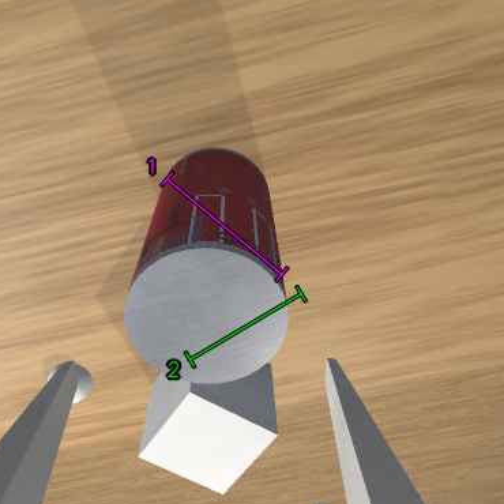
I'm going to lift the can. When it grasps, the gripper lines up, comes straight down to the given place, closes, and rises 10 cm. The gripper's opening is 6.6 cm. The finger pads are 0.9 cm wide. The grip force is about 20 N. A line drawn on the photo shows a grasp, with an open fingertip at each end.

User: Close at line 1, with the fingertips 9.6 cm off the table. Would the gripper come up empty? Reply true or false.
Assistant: true
